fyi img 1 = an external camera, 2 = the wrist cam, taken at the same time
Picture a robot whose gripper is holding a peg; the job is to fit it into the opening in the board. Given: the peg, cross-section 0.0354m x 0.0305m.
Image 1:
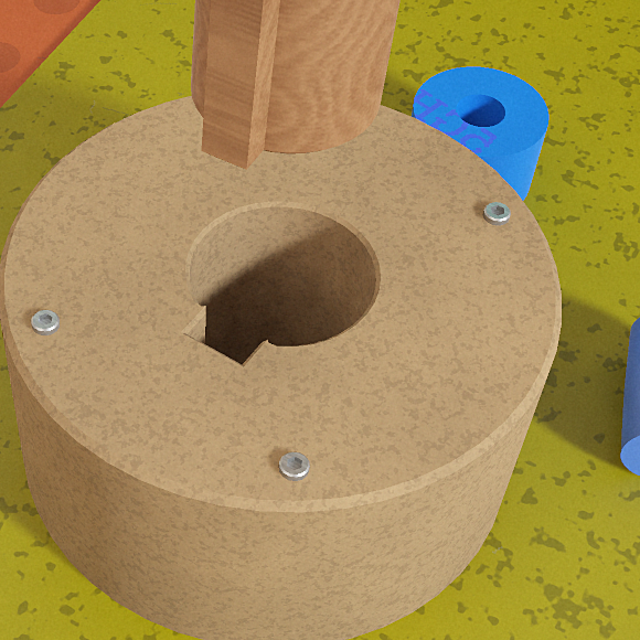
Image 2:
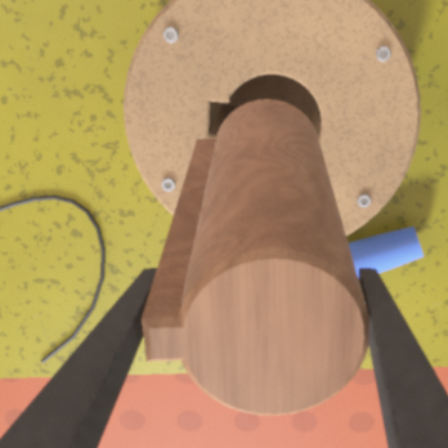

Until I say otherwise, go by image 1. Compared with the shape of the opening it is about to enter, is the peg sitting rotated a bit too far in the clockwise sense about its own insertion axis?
No

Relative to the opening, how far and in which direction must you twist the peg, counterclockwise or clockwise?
Twist it 5° clockwise.

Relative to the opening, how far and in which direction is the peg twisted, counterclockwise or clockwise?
It's twisted 5° counterclockwise.

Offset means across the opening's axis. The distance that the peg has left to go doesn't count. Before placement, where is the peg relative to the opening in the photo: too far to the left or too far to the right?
It's too far to the left.

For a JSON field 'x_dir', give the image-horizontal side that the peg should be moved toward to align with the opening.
right

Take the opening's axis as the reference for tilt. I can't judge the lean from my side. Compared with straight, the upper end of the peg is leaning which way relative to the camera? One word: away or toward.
away

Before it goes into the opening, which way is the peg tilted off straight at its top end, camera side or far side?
Far side

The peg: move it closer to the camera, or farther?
Closer

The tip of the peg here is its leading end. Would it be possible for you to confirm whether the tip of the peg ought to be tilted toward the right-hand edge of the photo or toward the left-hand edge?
It ought to be tilted toward the right-hand edge.
